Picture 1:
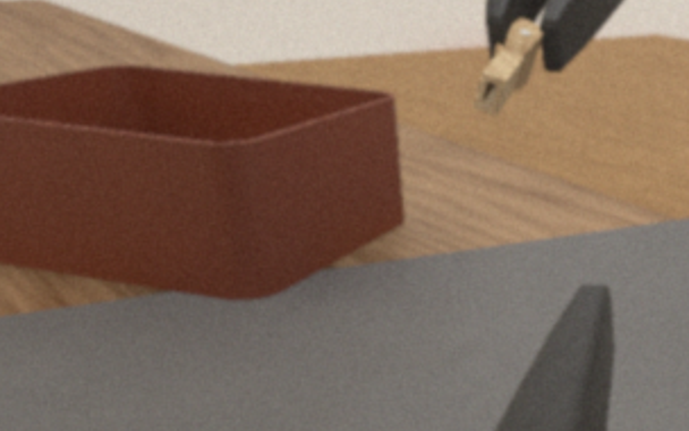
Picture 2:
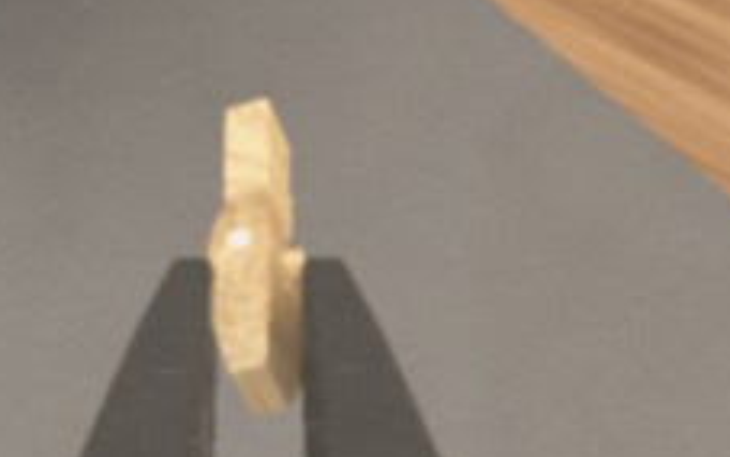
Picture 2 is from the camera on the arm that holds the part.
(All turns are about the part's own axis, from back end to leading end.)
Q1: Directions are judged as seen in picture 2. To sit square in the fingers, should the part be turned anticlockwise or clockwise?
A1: clockwise
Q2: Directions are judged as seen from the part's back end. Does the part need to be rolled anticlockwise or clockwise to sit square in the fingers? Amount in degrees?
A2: clockwise, 19 degrees
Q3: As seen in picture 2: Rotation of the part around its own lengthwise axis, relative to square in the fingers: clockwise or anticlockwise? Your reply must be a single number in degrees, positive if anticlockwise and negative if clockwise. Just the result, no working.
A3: 19
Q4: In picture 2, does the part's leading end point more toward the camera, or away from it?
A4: away
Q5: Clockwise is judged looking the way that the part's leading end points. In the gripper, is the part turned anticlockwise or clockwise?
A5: anticlockwise
